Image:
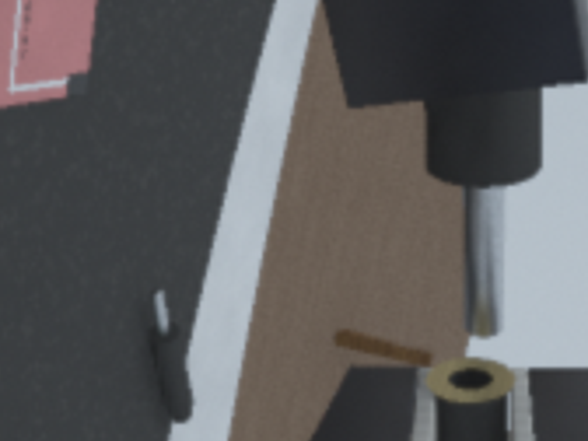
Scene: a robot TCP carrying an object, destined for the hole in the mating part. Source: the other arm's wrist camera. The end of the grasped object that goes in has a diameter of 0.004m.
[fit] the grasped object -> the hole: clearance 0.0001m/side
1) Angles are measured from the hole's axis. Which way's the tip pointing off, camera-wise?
Away from the camera.
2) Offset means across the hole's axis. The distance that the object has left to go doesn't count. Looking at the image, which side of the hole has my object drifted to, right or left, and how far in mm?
Right, 1 mm
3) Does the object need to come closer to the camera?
Yes.
